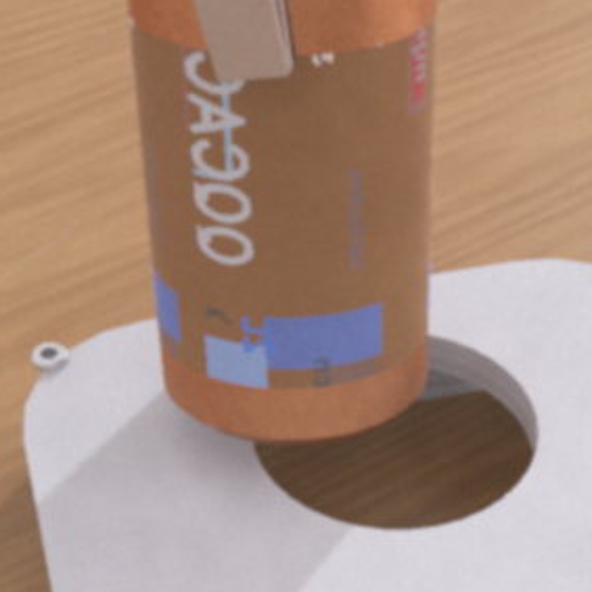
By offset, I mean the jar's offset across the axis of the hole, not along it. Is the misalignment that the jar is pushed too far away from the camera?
Yes
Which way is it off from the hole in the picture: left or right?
Left
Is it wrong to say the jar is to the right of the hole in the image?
Yes
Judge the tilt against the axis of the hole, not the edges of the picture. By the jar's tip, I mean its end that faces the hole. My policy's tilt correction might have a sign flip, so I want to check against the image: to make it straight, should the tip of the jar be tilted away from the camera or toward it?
The tip should be tilted away from the camera.
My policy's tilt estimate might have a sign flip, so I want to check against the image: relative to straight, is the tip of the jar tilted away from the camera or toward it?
The tip is tilted toward the camera.
